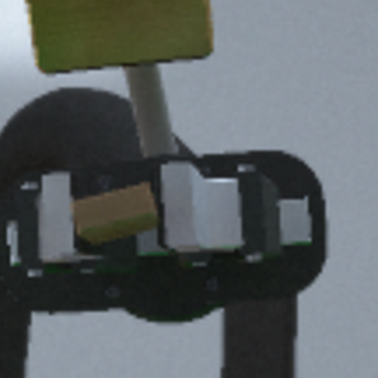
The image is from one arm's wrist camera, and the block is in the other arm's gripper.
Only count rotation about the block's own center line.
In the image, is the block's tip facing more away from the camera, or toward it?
Toward
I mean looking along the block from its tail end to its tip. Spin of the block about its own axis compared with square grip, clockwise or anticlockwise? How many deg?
Clockwise, 10 degrees
